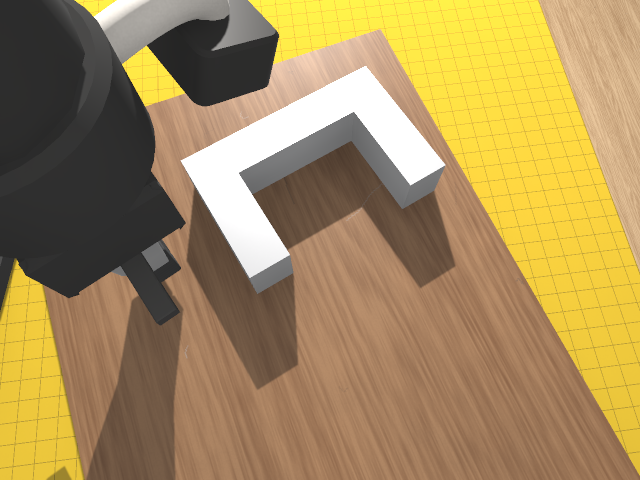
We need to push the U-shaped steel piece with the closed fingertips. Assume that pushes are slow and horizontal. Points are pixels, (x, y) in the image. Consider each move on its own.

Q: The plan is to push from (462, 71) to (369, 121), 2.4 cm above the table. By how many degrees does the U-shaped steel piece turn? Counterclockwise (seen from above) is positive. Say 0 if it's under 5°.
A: 0

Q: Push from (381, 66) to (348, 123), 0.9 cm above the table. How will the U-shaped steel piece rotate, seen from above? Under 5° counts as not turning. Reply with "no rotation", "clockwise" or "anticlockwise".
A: no rotation

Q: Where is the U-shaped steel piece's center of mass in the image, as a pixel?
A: (305, 164)

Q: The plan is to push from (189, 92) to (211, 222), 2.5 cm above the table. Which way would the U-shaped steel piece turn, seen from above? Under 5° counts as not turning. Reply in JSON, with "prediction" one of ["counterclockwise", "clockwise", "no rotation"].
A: {"prediction": "counterclockwise"}

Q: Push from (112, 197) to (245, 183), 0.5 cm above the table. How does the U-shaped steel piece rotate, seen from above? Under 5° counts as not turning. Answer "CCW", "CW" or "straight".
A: straight
